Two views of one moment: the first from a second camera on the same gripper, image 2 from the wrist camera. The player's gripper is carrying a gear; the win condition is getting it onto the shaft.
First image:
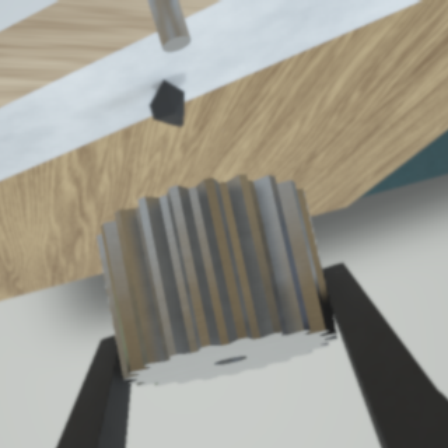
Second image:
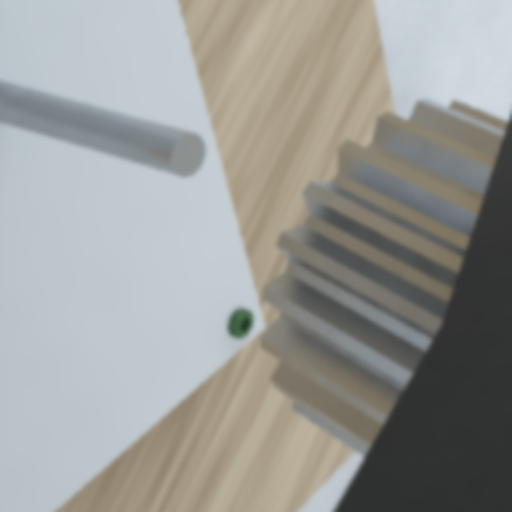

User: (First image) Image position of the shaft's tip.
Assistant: (176, 44)
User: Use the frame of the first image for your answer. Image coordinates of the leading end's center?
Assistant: (201, 221)
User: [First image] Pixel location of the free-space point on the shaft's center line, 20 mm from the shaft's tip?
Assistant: (212, 157)
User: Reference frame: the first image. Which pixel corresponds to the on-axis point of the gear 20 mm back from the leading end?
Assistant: (225, 336)
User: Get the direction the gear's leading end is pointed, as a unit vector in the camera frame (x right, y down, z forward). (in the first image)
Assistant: [-0.19, -0.97, 0.16]
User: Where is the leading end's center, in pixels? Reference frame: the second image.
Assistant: (399, 263)
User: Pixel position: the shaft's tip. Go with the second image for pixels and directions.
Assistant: (188, 155)
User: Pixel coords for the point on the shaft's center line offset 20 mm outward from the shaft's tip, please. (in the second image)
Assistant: (327, 194)
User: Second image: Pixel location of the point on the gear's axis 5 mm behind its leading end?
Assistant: (434, 281)
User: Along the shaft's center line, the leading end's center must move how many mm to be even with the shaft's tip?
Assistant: 30 mm
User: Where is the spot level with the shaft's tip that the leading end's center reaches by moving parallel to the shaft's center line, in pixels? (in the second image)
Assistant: (187, 197)
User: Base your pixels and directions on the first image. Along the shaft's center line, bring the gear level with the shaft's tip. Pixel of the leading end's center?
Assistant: (148, 52)
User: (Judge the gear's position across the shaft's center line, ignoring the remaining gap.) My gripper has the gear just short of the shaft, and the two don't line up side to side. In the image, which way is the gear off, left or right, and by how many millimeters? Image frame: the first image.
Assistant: Left, 5 mm
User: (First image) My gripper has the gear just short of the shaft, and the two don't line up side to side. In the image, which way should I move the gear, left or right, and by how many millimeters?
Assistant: Right, 5 mm
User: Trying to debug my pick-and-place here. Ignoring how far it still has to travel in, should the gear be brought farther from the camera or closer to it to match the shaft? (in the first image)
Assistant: Farther
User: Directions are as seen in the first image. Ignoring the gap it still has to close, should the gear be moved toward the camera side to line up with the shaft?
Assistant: No
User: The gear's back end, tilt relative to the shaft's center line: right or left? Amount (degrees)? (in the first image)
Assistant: Left, 5°
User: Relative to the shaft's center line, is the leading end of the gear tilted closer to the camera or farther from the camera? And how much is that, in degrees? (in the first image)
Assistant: Farther, 8°
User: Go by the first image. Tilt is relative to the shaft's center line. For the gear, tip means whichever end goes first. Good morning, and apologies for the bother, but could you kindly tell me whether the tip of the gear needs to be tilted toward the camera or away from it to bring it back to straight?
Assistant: Toward
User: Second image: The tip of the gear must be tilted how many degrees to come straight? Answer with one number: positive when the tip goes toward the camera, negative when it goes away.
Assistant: +4°
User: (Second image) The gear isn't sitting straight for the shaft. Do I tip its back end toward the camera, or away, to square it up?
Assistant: Away
